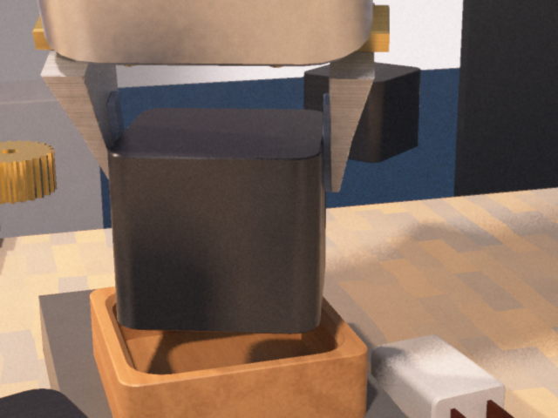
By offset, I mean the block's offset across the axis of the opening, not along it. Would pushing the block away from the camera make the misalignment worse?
No
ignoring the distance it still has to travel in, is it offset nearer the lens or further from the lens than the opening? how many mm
nearer the lens, 2 mm
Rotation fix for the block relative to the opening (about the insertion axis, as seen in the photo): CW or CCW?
CCW
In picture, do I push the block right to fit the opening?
No
